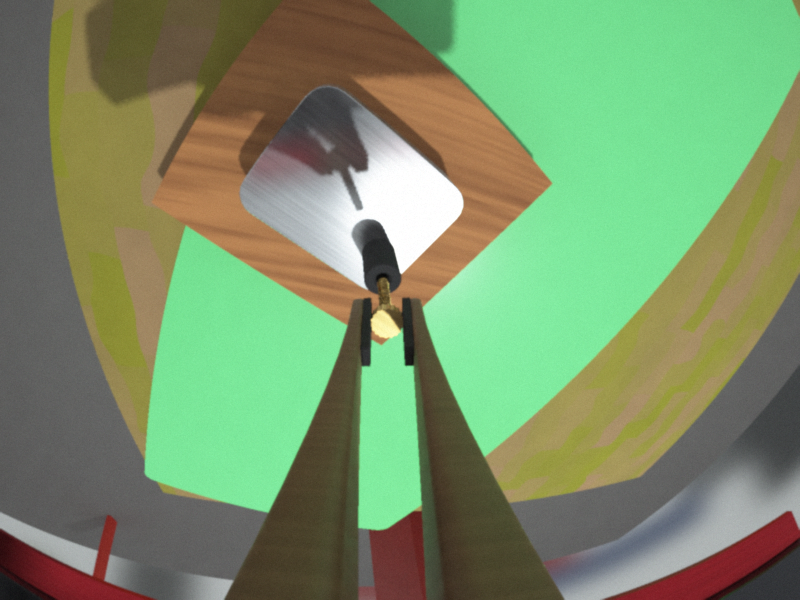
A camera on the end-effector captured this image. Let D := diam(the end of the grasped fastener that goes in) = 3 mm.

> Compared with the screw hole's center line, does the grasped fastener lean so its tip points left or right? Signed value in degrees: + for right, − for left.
1

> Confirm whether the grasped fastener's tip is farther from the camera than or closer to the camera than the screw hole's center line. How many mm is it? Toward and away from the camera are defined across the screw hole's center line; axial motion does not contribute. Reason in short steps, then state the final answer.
Tip at [382, 282], screw hole at [383, 280]
Gap along the axis ≈ 9.1 mm
Pushed straight in, it lands at [380, 266]
Its miss has a component of 14.1 px closer to the camera
Scale that way ≈ 2.84 px/mm
Offset = 14.1 / 2.84 = 5.0 mm
=> 5.0 mm closer

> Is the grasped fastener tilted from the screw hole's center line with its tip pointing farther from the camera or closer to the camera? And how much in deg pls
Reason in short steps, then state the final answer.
If it were straight, the grasped fastener would be seen about 33° from end-on
It's seen about 21° from end-on
Its back end leans 33 - 21 = 12° closer to the camera, so its tip points farther from the camera
=> 12 deg farther

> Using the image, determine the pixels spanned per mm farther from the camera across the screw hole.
2.8

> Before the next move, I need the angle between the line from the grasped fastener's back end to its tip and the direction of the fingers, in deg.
15

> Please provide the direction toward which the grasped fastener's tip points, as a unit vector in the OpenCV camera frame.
[-0.08, -0.39, 0.92]

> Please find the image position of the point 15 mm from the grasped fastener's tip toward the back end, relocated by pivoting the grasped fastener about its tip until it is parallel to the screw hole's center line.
[388, 315]
